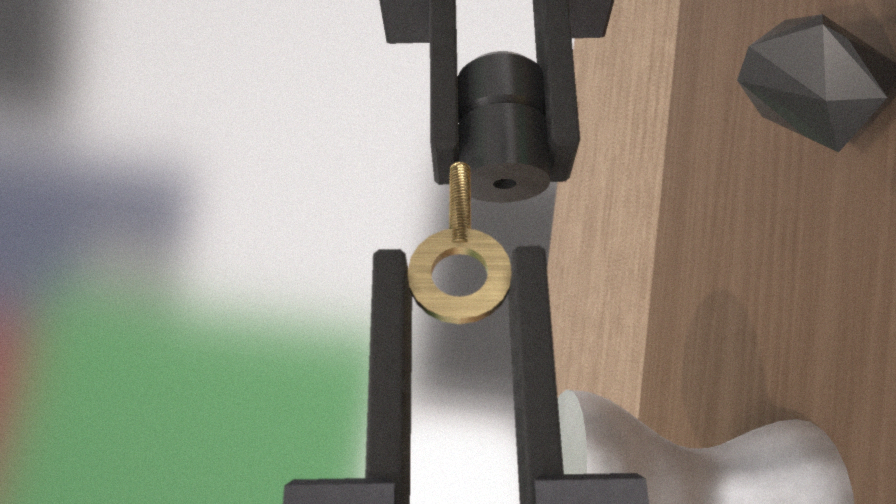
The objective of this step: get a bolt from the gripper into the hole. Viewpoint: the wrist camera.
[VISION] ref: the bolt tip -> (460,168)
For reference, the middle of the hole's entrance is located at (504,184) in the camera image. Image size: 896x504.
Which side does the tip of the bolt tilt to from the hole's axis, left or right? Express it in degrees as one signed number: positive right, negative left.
+1
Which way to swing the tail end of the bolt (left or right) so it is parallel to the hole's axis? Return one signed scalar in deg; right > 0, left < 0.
+1
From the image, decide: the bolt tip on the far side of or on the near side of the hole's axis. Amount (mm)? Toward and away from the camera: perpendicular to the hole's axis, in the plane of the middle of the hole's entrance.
8.5 mm to the near side
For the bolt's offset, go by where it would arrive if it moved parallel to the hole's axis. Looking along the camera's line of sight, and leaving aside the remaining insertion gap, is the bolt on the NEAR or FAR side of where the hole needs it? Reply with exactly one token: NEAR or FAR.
NEAR
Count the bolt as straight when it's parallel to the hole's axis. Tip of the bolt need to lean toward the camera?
Yes
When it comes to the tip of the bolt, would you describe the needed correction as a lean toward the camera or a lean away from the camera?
Toward
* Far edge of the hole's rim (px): (504,189)
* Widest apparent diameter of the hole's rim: 23 px
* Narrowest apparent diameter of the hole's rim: 10 px
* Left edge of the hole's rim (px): (493,184)
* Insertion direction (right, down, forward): [-0.01, -0.94, 0.35]
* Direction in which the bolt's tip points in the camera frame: [0.01, -0.86, 0.52]
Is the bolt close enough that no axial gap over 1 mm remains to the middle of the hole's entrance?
Yes
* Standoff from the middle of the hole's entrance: 0.5 mm
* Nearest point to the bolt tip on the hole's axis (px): (504,186)
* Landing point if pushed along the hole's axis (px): (460,165)
